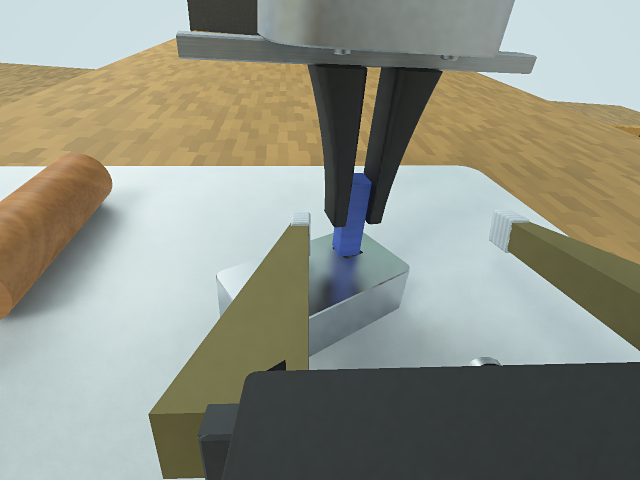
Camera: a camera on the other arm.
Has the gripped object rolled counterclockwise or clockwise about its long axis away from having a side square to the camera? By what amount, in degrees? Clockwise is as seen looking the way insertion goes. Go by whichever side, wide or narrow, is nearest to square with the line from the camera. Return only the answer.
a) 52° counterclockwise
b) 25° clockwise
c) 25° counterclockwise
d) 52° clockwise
c

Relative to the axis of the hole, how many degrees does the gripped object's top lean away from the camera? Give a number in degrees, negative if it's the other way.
0

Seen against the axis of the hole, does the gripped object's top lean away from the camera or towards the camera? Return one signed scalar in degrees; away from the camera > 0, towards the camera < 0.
0

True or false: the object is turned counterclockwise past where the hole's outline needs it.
False

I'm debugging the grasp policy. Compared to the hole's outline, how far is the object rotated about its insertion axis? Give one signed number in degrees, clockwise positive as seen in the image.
20°
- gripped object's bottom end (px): (345,249)
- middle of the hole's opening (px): (347,250)
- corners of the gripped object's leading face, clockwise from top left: (331,244), (351,242), (359,254), (338,257)
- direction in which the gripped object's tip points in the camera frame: [-0.08, 0.83, 0.56]
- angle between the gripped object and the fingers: 0°

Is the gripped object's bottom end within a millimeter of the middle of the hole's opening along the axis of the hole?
yes
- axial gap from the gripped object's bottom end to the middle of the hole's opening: 0.1 mm
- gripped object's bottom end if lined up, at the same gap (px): (347,249)
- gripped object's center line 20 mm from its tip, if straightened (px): (351,210)
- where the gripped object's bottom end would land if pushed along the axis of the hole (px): (345,249)
